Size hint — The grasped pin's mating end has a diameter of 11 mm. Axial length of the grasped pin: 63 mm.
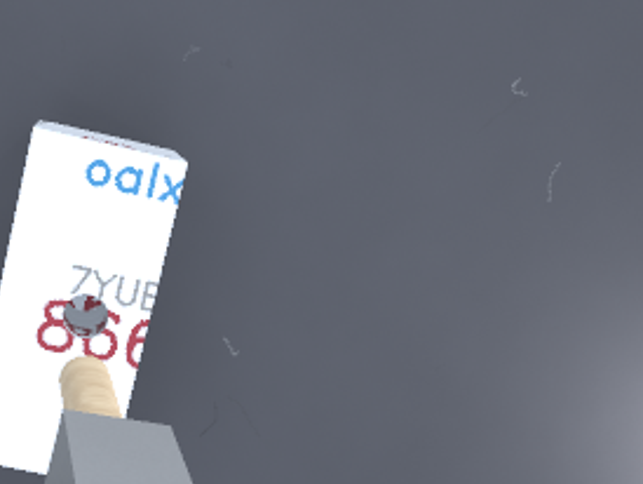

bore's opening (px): (85, 316)
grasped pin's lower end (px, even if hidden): (84, 377)
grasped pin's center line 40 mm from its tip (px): (106, 474)
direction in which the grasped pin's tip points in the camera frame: [-0.13, -0.35, 0.93]
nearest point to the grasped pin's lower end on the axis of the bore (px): (85, 350)
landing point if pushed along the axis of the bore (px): (84, 340)
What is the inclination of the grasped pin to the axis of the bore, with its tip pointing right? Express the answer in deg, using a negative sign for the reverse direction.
-5.5
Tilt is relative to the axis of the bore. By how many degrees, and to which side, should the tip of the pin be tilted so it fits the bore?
5.5° to the right
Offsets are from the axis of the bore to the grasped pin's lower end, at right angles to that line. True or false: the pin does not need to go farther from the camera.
True
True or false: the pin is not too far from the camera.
False
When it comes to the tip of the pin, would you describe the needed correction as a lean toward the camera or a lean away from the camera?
Away
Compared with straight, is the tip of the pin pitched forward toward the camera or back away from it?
The tip is pitched forward toward the camera.
